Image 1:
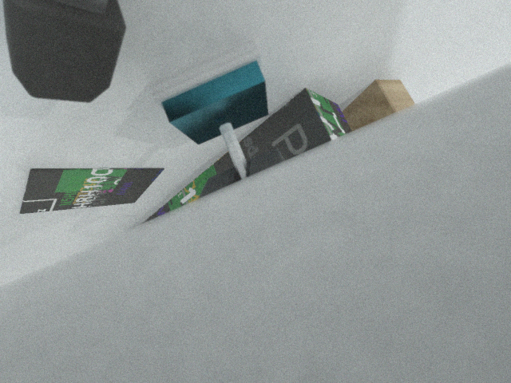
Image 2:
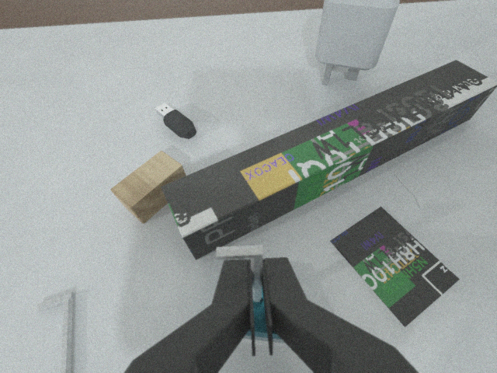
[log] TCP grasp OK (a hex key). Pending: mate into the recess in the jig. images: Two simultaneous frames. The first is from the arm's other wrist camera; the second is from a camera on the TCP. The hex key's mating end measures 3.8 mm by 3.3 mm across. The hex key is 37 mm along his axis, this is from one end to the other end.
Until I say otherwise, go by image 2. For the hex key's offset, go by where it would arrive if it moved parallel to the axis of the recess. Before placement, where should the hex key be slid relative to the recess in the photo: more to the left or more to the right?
It should be slid more to the right.
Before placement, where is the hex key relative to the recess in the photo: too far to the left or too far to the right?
It's too far to the left.
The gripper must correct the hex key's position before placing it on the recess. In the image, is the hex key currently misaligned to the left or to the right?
To the left
